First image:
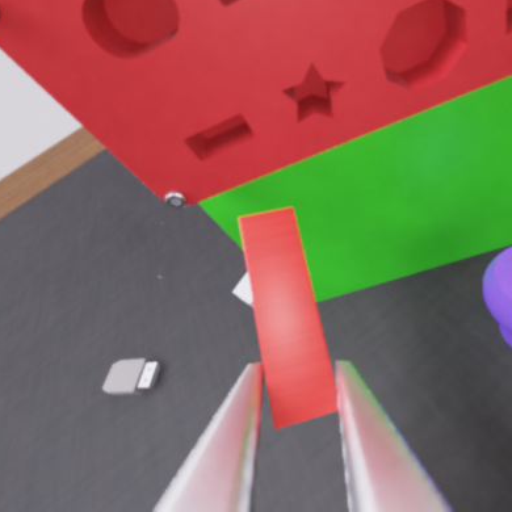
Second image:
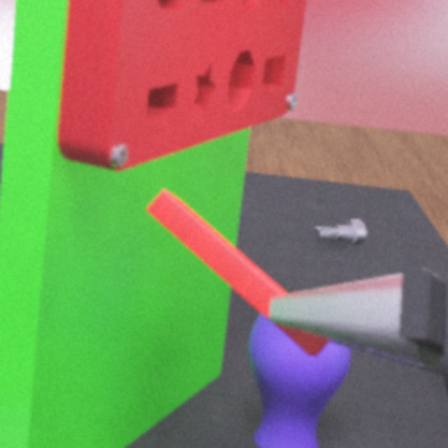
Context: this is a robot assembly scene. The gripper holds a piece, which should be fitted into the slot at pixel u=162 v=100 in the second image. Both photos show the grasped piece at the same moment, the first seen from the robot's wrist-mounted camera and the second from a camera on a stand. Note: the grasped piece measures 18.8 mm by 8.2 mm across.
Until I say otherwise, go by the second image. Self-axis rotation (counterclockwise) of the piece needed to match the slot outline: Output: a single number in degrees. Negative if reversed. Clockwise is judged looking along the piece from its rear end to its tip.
24
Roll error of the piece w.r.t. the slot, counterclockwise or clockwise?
clockwise
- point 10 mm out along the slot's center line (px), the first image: (216, 158)
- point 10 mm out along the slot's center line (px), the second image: (192, 105)
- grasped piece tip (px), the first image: (266, 215)
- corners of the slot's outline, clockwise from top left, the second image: (148, 89), (178, 82), (175, 110), (145, 118)
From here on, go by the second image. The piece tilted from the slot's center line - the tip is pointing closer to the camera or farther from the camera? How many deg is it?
5° closer
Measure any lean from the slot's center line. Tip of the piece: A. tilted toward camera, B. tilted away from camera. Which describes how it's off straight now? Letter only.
A
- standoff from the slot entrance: 4.2 mm
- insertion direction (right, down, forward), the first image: [-0.09, -0.68, 0.73]
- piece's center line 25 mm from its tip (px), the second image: (225, 259)
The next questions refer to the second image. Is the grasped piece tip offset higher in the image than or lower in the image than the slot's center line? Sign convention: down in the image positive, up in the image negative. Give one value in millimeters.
30.7
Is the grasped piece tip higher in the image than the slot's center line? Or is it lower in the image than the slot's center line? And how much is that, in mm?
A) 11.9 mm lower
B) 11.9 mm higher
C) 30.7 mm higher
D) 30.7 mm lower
D
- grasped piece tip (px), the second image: (162, 204)
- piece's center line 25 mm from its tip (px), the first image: (281, 288)
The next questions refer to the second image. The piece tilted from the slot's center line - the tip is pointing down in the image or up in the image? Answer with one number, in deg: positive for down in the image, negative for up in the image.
-27
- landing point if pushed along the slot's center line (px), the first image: (266, 207)
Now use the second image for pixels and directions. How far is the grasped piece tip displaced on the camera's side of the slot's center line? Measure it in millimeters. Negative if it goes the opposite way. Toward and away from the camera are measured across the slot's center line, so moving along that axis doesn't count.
-6.4
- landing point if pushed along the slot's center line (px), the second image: (149, 200)
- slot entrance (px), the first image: (219, 138)
